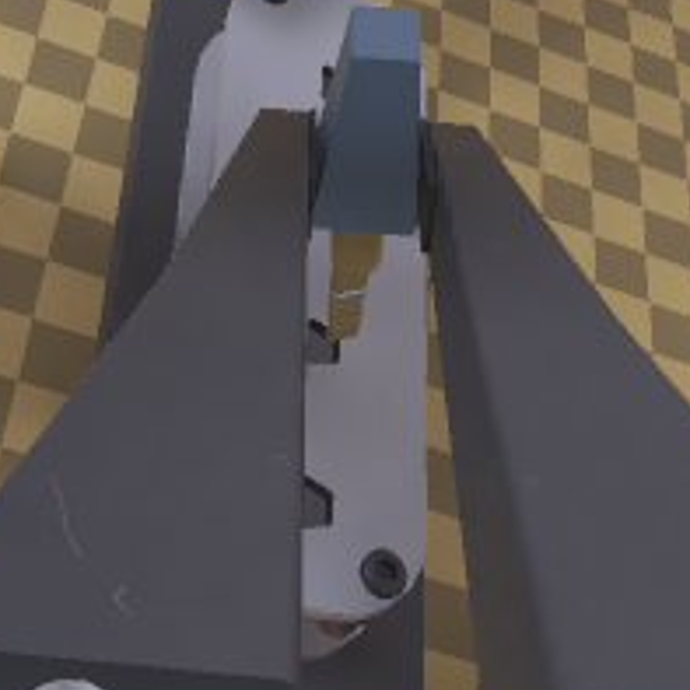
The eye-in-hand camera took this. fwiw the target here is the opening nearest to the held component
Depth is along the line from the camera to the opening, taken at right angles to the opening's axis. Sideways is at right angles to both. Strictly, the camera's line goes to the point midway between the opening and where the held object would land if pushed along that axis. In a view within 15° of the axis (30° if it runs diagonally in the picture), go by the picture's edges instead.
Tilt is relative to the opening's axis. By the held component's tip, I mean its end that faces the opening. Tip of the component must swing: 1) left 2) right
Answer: 1
